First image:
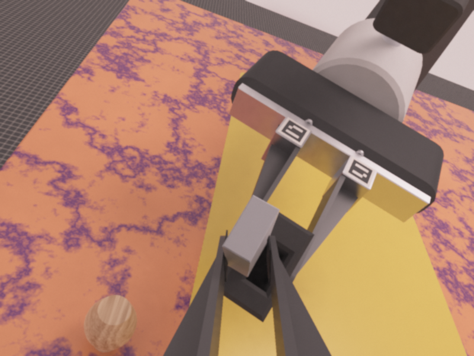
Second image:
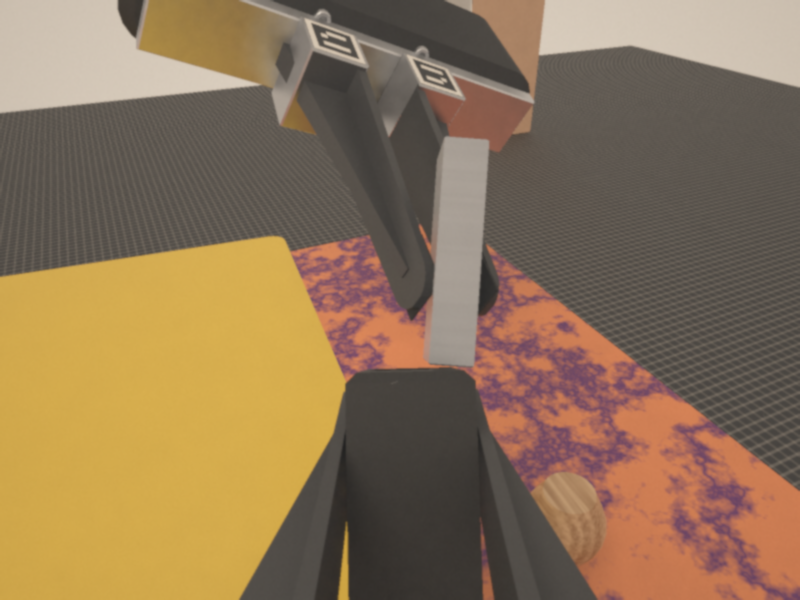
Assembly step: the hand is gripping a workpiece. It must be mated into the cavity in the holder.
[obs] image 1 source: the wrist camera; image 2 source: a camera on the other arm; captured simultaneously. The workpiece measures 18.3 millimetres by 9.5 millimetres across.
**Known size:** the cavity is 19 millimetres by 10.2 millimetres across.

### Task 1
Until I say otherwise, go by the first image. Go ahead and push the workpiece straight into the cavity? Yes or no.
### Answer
No. Swing the workpiece's rear end 3° to the right and 6° toward the bottom of the picture, pivoting on its tip. Roll it 3° clockwise, as seen from its rear end. Shift the workpiece 8.3 mm to the right and 5.7 mm toward the bottom of the picture. Then push it straight in.

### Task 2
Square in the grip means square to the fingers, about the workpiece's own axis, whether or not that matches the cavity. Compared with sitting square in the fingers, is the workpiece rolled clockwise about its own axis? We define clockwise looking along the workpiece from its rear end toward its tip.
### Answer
yes
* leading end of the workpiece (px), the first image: (248, 252)
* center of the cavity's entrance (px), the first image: (268, 266)
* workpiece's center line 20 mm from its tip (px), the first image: (249, 243)
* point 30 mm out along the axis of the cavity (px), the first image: (278, 264)
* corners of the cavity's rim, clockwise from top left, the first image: (269, 240), (289, 253), (266, 292), (245, 278)
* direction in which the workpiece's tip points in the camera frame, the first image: [0.01, 0.34, 0.94]
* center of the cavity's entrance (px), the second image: (401, 369)
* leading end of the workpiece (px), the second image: (446, 363)
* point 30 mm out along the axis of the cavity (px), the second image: (398, 237)
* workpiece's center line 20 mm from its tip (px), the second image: (452, 274)
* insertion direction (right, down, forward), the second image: [0.02, 1.00, -0.09]
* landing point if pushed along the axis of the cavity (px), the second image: (446, 368)
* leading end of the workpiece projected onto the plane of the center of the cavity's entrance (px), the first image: (248, 252)

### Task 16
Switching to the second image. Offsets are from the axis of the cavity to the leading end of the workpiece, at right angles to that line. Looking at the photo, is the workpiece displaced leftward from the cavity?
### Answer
No
